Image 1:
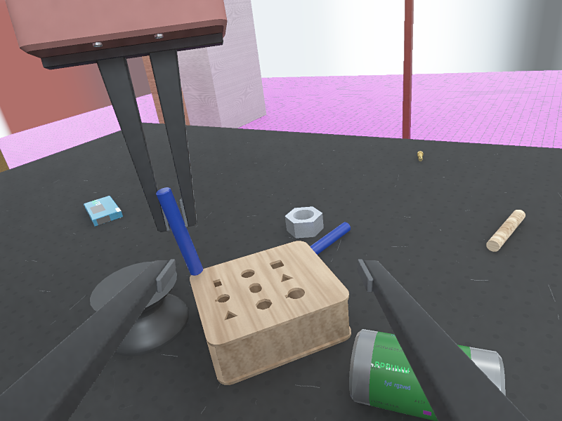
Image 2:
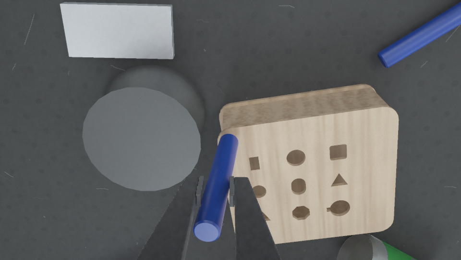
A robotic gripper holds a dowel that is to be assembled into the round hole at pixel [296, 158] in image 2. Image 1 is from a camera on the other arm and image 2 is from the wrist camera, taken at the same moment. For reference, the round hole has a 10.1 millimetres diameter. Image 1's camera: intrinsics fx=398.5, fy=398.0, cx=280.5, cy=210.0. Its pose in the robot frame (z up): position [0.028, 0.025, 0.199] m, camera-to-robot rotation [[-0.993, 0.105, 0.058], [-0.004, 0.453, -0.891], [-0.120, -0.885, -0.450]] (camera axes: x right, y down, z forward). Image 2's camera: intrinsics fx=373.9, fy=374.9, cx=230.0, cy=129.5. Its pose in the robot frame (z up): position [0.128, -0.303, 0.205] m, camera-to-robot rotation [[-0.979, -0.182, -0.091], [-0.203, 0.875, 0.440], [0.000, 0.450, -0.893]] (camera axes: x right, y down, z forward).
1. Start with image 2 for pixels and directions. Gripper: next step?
Tilt the dowel's rear end 7° to the right, pivoting on its leading end. Move the dowel 33 mm to the right and 17 mm further from the camera. Then slide it straight in.
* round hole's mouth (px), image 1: (247, 273)
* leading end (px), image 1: (197, 271)
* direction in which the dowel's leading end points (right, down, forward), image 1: [0.23, 0.86, 0.46]
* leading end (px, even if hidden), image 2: (229, 141)
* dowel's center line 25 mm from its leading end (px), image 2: (222, 167)
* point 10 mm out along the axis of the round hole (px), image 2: (299, 168)
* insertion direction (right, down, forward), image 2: [0.00, -0.45, 0.89]
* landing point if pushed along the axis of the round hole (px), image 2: (229, 139)
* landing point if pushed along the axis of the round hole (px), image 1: (197, 275)
